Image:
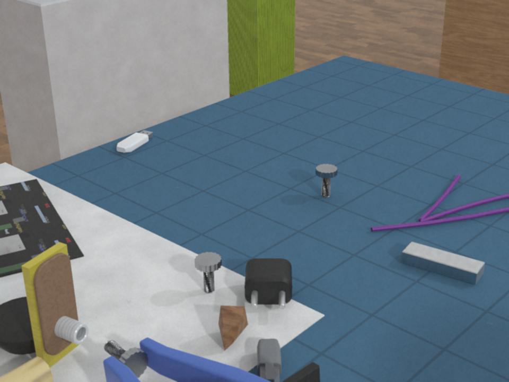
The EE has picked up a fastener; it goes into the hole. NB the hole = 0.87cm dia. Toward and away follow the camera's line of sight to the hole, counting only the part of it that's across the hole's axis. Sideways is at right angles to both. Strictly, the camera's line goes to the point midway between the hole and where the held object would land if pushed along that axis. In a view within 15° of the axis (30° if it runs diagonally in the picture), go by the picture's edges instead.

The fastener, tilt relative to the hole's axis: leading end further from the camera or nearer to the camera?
further

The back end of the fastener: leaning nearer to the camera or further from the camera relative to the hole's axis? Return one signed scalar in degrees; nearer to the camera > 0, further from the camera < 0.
11

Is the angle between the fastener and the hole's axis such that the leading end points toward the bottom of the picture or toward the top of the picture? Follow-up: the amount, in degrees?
12° up

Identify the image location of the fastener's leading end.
(109, 345)

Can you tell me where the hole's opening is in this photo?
(81, 334)

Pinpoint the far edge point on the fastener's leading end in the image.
(113, 347)

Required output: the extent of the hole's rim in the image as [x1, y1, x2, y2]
[76, 327, 86, 341]

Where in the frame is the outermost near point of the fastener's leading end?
(105, 343)

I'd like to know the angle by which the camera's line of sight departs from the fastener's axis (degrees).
46

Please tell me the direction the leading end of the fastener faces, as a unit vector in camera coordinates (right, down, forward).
[-0.68, -0.32, 0.65]

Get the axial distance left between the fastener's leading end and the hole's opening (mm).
21.5

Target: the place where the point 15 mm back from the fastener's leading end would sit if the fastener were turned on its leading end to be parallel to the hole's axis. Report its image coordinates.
(128, 353)

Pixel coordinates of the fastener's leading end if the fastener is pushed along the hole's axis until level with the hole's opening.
(82, 334)

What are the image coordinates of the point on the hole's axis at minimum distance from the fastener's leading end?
(109, 345)
